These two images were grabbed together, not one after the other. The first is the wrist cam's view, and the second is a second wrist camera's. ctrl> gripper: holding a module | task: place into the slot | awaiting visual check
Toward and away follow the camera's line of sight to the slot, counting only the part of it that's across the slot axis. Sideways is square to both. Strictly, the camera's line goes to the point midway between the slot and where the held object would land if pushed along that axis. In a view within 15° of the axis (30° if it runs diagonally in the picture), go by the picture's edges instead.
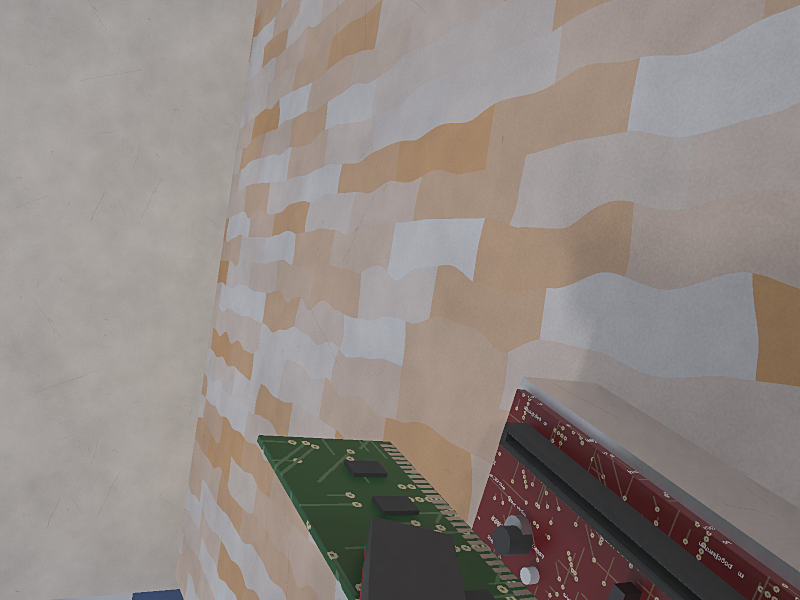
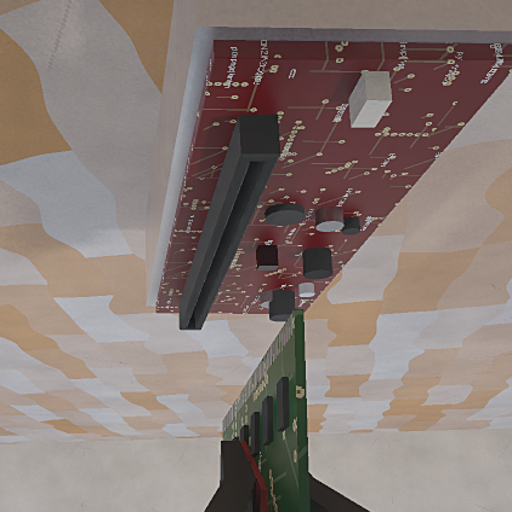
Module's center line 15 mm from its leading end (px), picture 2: (253, 447)

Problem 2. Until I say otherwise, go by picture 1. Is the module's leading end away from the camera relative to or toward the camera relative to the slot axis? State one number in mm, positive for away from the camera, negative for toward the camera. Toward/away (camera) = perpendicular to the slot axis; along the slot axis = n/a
16.9

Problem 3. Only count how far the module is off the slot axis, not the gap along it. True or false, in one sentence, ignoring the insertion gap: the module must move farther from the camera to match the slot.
False, it must not move farther from the camera.
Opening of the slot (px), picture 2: (215, 268)
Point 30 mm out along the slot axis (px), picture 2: (220, 412)
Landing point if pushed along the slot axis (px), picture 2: (248, 290)
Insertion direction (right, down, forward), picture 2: [0.00, -0.96, 0.28]

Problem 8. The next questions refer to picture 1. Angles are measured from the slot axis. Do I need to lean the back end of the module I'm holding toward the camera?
No.

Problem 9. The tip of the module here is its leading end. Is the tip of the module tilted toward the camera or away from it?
away
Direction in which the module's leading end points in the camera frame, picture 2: [0.04, -0.95, 0.32]
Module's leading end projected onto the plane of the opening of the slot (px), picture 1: (582, 558)

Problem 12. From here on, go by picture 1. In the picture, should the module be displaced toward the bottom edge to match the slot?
Yes

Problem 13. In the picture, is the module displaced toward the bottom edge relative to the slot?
No
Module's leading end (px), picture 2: (252, 378)
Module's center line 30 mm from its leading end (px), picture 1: (359, 575)
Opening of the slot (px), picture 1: (652, 565)

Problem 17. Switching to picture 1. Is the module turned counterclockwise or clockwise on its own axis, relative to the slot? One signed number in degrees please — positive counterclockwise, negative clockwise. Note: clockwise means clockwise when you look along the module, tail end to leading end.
1

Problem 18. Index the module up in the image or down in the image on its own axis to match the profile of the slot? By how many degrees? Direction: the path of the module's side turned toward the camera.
Down, 1 degree
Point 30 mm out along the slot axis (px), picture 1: (519, 578)
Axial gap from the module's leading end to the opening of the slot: 20.1 mm
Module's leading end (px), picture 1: (502, 565)
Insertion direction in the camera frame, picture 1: [0.87, 0.13, 0.48]
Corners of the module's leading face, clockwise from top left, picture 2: (290, 312), (300, 313), (229, 418), (223, 418)
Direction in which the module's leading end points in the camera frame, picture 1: [0.84, 0.16, 0.52]

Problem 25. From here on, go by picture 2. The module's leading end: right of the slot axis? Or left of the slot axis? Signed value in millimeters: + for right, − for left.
6.8

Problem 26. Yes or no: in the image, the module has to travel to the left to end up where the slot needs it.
Yes
